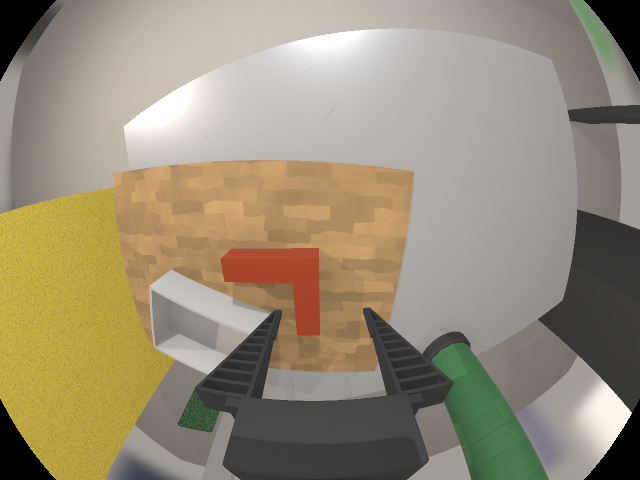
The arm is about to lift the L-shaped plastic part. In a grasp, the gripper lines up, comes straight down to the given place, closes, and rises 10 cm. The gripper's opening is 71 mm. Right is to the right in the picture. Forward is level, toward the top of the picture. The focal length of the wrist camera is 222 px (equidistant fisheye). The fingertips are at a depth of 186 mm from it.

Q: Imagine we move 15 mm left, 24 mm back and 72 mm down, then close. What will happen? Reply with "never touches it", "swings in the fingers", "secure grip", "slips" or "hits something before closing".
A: secure grip
